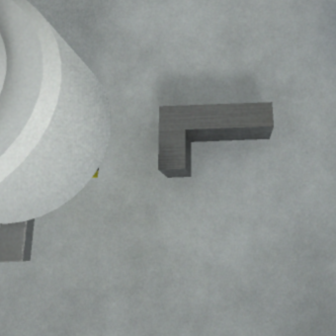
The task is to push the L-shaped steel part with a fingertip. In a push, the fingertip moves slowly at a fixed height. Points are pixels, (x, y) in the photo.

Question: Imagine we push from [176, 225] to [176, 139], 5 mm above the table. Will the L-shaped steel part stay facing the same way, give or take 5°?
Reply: No
